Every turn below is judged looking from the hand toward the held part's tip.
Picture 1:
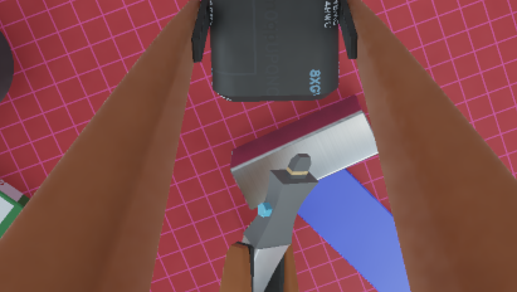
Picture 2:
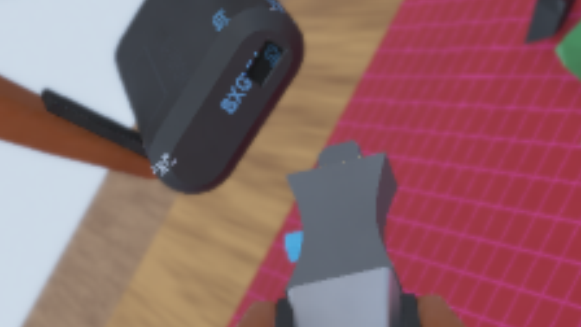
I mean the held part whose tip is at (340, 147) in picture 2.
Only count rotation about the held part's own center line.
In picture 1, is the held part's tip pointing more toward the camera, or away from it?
Toward
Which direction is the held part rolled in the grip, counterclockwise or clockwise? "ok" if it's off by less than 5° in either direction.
Counterclockwise
